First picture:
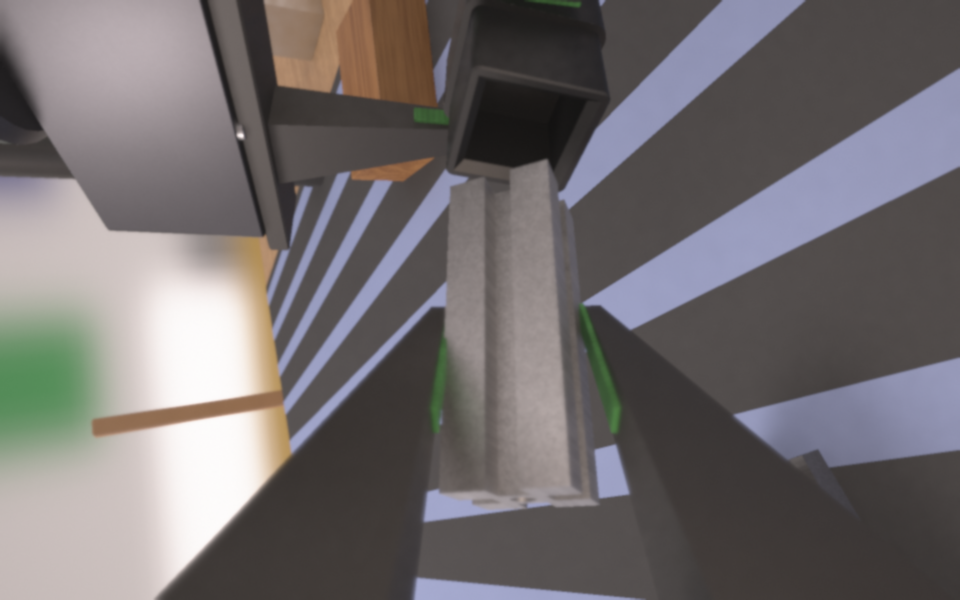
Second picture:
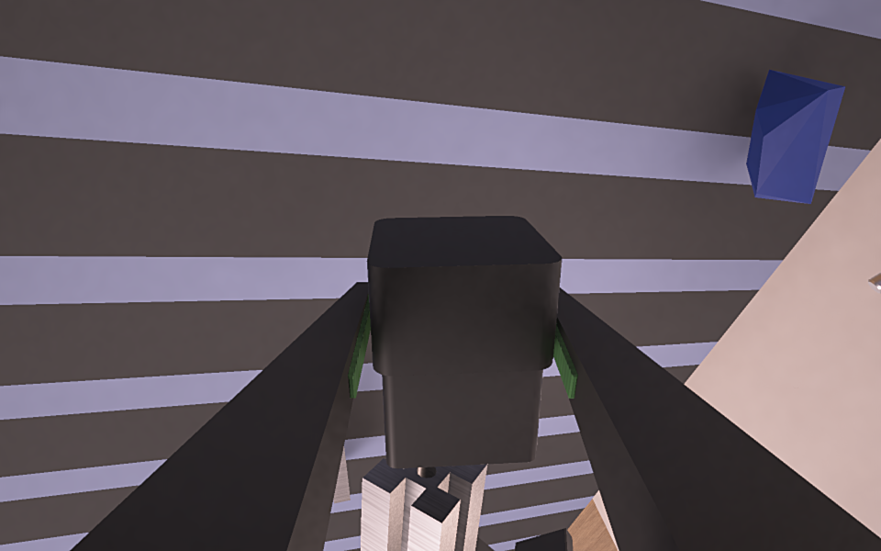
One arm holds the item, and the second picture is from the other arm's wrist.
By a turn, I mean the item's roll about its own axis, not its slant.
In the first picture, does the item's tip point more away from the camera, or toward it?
away
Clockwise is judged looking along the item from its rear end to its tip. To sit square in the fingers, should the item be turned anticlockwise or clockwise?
clockwise
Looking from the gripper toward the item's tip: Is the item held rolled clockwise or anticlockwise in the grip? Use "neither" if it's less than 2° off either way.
anticlockwise
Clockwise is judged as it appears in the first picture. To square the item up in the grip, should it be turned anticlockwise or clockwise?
clockwise
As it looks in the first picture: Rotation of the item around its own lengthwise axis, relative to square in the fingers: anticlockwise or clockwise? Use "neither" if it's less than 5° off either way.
anticlockwise
